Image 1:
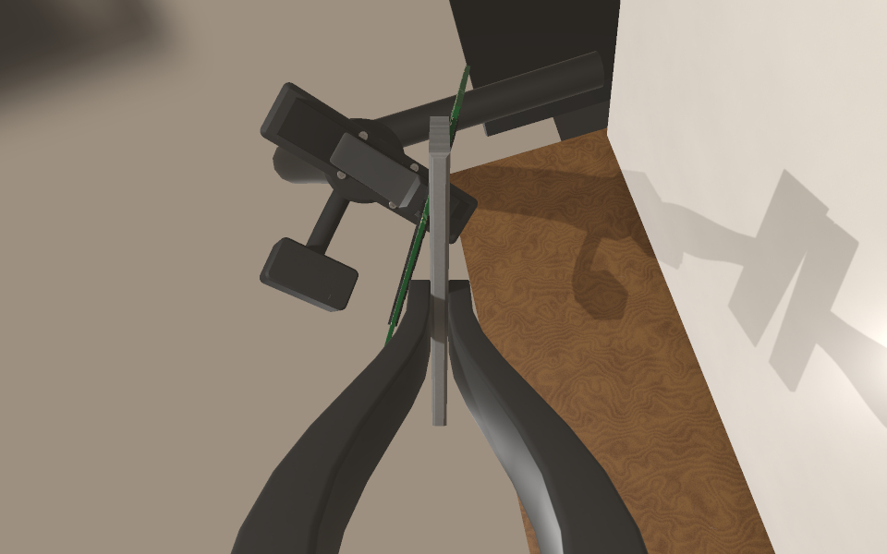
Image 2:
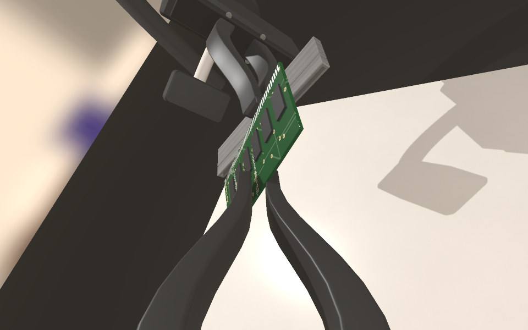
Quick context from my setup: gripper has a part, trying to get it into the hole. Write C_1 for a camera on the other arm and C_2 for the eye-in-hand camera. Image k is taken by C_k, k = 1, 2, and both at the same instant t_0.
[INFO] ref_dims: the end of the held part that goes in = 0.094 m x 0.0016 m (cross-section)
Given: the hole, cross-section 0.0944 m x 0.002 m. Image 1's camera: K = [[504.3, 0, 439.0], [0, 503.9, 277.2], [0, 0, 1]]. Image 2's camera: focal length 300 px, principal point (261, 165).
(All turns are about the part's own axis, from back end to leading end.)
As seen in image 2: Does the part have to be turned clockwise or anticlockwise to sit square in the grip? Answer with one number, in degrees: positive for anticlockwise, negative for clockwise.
+21

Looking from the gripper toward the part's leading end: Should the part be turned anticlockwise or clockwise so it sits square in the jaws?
Anticlockwise
